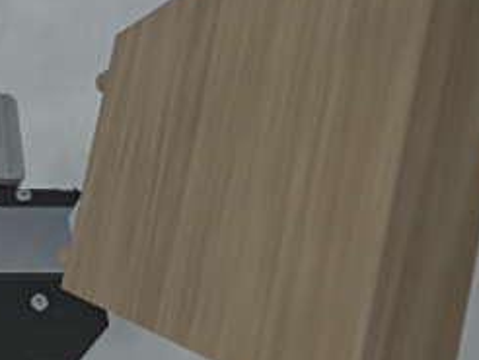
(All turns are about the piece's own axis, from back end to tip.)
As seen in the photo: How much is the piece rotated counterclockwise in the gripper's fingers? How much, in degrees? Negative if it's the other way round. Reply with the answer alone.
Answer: -14
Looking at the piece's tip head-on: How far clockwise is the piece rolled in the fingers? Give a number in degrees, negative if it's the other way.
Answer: -14
